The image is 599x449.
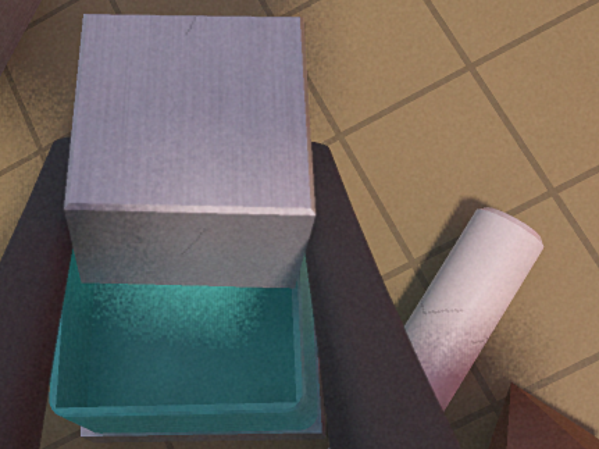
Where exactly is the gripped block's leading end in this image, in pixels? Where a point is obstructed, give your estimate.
(189, 193)
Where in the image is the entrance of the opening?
(173, 285)
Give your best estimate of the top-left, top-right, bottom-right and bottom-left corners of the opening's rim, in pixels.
(71, 186), (286, 168), (296, 402), (55, 407)
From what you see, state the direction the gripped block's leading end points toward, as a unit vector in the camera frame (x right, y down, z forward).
[0.02, 0.52, 0.85]
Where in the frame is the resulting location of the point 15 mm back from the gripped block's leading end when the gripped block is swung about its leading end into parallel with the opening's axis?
(164, 152)
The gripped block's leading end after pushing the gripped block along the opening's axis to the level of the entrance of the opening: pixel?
(201, 212)
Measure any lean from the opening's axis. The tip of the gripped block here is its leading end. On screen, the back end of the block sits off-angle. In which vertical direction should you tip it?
Down
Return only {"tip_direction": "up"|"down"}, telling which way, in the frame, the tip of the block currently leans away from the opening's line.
{"tip_direction": "down"}
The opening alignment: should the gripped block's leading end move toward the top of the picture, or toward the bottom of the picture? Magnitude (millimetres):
down, 11.9 mm
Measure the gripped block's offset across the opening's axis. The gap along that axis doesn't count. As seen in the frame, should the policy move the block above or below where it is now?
Below
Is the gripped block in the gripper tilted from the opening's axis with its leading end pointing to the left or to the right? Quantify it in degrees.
left, 14°
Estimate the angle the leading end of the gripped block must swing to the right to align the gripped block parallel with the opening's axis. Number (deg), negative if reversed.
14
